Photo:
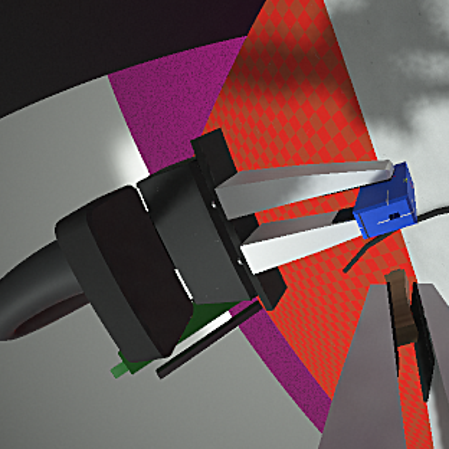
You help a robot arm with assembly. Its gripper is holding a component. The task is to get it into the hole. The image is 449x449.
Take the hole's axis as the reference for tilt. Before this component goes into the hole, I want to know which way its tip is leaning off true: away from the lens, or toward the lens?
Away from the lens

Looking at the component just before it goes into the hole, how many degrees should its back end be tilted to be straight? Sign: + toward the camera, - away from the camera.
-2°

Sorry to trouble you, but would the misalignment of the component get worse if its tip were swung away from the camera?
Yes

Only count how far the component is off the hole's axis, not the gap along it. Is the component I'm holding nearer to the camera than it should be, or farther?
It's farther than it should be.

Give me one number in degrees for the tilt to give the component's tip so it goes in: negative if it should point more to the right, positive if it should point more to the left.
-5°

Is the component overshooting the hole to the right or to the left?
right

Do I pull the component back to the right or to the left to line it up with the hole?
left

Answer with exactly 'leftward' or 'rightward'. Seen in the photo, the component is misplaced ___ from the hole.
rightward
